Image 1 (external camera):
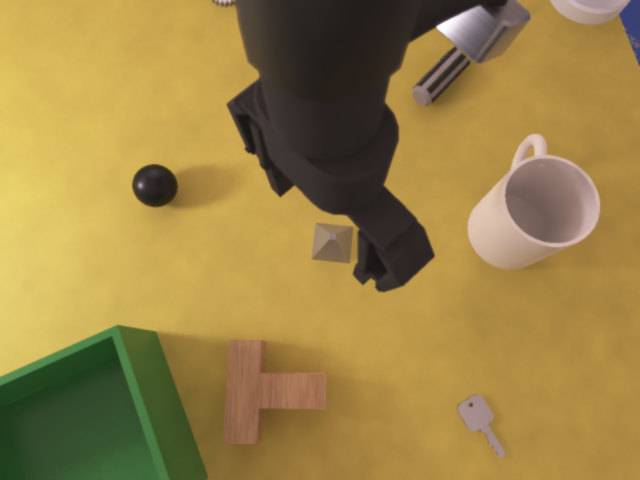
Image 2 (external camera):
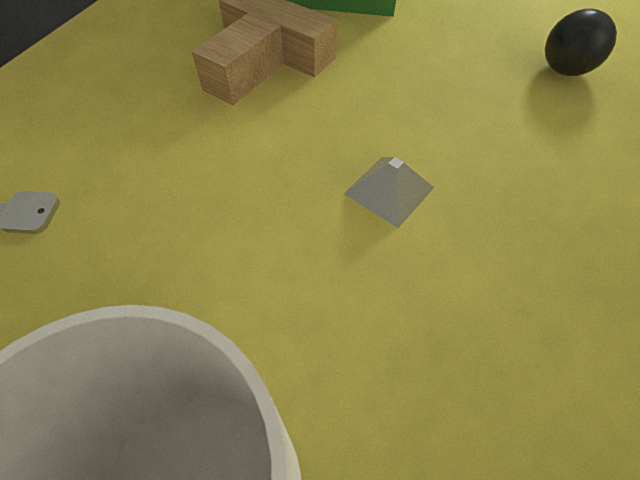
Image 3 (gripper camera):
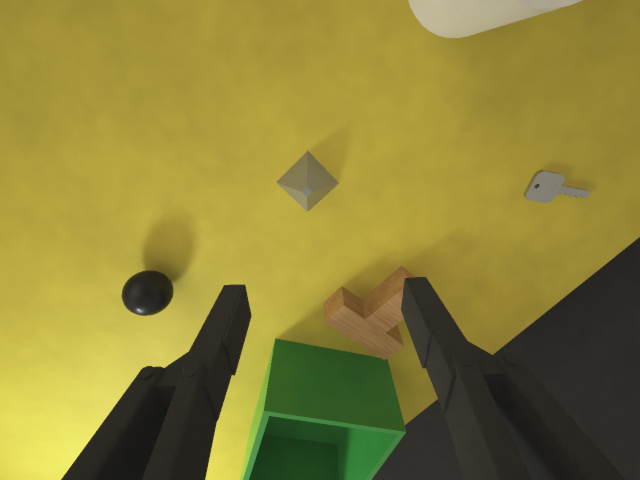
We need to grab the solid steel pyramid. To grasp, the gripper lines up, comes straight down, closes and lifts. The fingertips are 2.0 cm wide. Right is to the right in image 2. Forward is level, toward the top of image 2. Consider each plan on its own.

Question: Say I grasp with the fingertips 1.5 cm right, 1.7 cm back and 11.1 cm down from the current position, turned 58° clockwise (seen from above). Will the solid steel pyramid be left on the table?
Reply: Yes.

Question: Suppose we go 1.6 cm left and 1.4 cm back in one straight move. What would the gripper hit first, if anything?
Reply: Nothing
